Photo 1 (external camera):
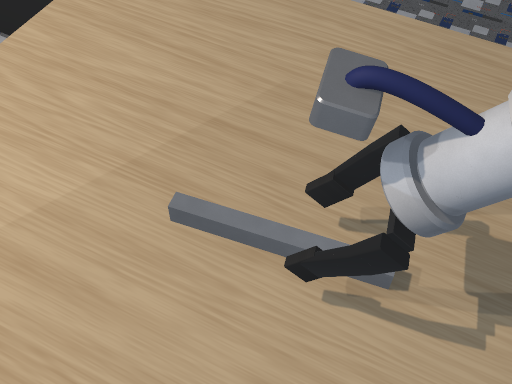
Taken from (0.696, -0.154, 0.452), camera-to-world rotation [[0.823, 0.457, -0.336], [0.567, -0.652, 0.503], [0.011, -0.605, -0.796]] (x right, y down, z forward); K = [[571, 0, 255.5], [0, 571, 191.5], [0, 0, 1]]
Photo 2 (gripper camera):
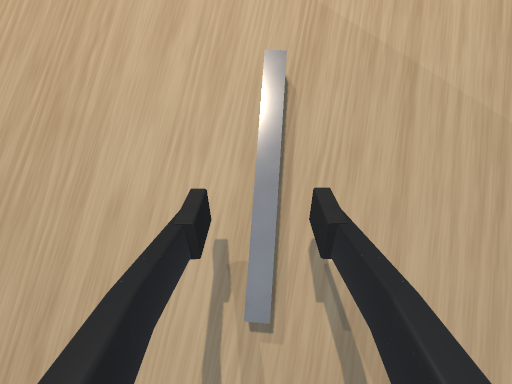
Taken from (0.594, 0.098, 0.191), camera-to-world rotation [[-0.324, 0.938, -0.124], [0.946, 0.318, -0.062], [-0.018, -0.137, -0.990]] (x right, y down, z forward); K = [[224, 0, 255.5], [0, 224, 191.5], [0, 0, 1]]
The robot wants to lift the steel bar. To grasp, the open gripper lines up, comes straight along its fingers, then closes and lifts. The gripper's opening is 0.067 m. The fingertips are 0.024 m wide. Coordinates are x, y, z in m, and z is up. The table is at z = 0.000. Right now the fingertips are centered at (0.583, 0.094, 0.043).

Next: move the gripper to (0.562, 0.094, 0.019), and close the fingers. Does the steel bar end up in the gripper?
Yes

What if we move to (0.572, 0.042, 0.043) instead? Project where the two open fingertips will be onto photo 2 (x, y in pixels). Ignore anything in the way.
(144, 166) and (242, 165)

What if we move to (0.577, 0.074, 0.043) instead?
(184, 187) and (284, 186)
